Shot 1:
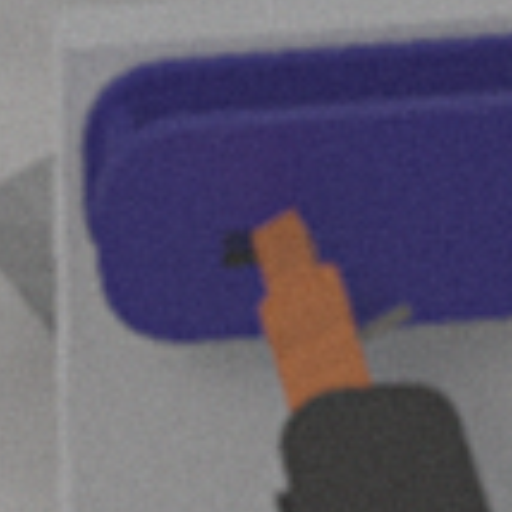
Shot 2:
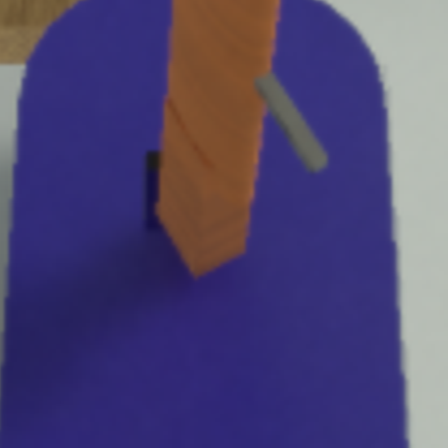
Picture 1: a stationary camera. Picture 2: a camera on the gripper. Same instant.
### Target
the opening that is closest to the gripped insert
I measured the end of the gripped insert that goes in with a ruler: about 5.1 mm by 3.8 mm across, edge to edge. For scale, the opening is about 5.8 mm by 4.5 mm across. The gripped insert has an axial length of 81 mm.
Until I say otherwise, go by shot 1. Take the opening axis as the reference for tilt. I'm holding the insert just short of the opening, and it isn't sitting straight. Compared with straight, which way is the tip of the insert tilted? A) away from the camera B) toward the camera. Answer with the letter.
A
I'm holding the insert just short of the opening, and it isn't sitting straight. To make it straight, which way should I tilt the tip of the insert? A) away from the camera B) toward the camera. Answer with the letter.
B
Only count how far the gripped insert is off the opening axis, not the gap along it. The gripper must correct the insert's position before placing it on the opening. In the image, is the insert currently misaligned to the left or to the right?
To the right
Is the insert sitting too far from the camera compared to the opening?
No
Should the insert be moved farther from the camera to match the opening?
Yes
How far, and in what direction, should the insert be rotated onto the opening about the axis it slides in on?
30 degrees clockwise
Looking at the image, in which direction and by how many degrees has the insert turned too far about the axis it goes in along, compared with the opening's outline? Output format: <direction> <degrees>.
counterclockwise 30
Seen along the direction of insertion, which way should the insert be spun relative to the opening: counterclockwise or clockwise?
It should be spun clockwise.
